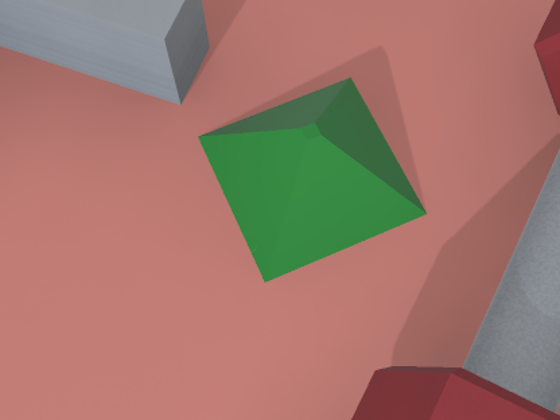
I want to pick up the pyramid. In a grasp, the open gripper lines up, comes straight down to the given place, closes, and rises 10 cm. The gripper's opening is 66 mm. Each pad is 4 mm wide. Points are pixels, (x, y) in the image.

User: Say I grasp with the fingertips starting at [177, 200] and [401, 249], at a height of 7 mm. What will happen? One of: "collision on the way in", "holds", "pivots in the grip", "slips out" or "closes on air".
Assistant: slips out
